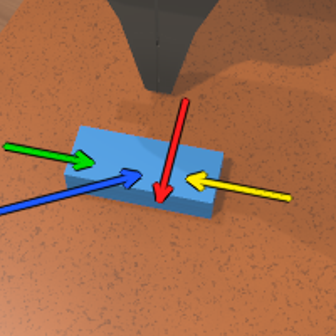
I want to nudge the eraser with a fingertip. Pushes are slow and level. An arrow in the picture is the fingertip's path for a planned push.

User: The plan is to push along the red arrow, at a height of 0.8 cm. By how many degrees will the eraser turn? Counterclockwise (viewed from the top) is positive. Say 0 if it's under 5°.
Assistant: -33
